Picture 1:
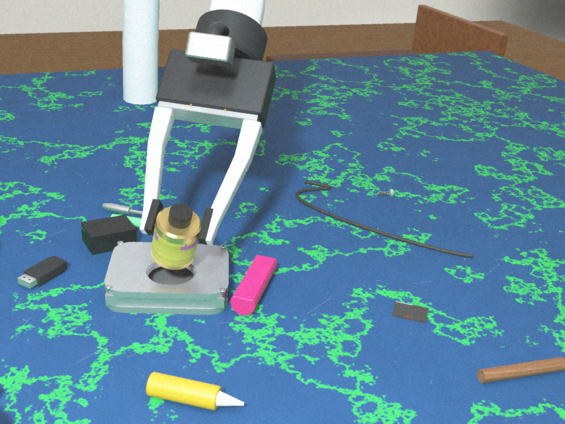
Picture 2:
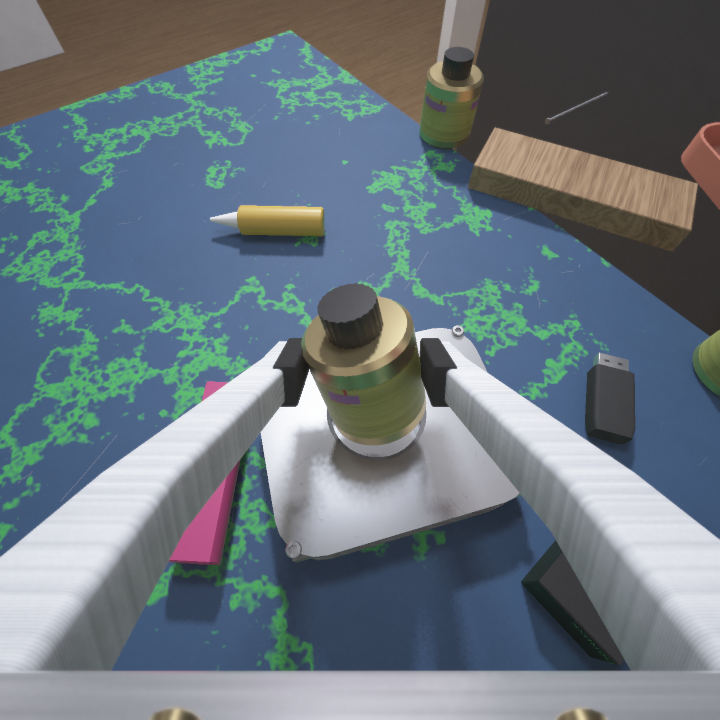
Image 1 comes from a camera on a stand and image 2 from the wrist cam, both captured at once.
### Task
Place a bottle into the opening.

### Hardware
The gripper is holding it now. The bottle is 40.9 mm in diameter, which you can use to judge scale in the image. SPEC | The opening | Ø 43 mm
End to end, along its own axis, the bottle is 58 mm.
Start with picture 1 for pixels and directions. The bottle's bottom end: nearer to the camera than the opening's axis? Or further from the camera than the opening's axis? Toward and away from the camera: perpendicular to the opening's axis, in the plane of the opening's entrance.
Further
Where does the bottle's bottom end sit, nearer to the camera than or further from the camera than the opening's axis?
Further
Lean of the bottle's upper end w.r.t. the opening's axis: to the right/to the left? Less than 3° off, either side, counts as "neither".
Right
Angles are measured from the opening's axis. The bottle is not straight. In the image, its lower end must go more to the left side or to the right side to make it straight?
right
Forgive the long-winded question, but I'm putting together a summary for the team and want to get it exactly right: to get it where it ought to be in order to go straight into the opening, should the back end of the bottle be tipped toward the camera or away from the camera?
Away
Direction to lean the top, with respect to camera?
Away from the camera.
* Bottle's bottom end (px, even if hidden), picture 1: (172, 254)
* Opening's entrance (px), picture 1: (171, 271)
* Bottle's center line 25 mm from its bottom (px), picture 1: (176, 236)
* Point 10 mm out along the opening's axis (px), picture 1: (171, 262)
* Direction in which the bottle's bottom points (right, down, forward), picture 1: [-0.24, 0.70, 0.68]
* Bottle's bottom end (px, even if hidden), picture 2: (379, 406)
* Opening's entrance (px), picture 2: (376, 410)
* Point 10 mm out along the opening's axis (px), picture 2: (377, 402)
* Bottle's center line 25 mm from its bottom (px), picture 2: (367, 368)
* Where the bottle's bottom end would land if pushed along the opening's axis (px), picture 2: (377, 420)
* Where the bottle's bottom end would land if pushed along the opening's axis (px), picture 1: (172, 268)
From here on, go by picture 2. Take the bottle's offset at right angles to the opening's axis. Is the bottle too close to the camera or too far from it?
Too close
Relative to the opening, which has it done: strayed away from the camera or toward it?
toward
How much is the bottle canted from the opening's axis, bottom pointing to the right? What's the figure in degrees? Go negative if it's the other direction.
14
